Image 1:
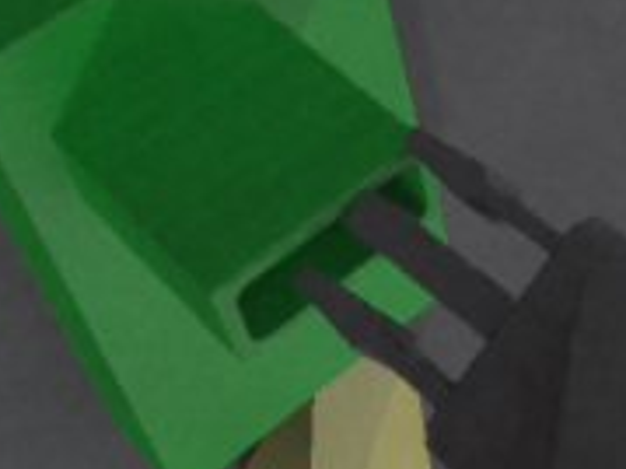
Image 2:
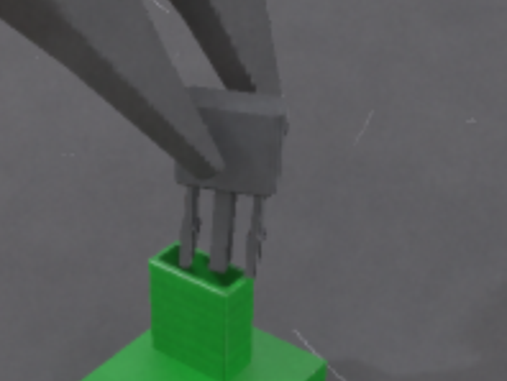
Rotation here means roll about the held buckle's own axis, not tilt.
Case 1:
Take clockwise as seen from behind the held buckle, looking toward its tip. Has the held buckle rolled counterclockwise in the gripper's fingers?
Yes
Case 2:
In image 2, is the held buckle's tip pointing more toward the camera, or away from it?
Away
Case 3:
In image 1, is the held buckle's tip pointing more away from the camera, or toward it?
Away
